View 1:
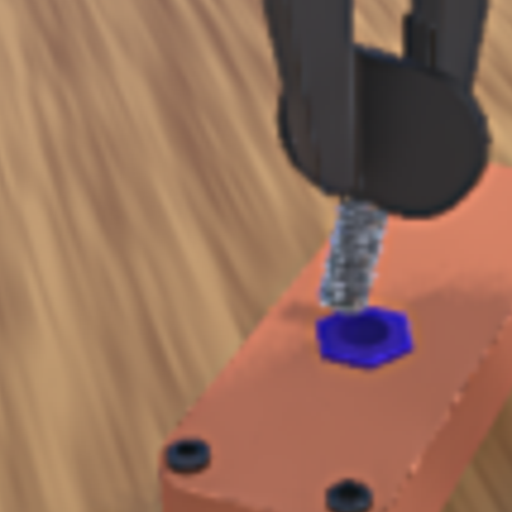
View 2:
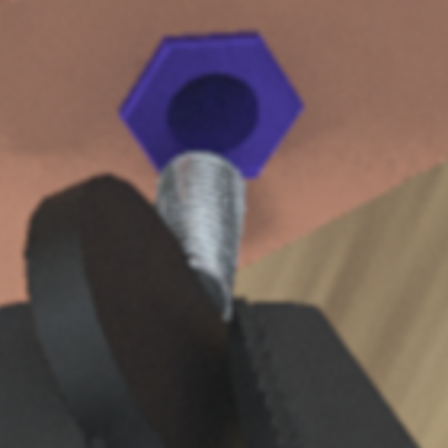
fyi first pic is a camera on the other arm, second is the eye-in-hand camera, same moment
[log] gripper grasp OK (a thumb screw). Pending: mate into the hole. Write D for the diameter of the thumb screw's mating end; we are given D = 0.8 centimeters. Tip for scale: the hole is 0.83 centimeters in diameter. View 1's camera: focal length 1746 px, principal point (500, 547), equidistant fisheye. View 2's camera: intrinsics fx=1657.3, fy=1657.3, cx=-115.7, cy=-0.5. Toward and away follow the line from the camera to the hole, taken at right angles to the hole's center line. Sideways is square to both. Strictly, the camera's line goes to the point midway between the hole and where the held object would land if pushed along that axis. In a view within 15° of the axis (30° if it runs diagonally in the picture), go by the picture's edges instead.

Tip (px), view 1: (342, 302)
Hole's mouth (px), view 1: (363, 330)
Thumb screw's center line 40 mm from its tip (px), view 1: (399, 64)
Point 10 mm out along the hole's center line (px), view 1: (363, 276)
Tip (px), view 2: (201, 189)
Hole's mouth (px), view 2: (213, 114)
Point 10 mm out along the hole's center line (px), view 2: (234, 171)
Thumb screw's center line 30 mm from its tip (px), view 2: (166, 389)
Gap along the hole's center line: 1.1 mm
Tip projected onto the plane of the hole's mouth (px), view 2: (199, 183)
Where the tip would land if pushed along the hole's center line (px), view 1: (342, 307)
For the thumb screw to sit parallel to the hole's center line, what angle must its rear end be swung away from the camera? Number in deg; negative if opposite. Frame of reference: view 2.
6
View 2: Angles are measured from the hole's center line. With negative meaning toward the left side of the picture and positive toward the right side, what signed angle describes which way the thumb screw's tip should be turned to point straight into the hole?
-14°
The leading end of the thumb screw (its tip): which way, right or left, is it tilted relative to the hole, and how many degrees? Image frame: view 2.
Right, 14°
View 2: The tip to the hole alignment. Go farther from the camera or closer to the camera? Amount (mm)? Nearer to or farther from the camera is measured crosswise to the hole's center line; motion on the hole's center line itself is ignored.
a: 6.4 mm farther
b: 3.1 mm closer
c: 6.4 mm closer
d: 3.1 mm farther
c
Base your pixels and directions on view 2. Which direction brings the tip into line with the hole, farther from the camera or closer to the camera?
Closer
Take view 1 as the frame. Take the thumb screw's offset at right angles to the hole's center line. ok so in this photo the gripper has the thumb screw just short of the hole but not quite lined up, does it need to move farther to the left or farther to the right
farther to the right
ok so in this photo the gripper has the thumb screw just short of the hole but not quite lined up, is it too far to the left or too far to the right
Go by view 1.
too far to the left
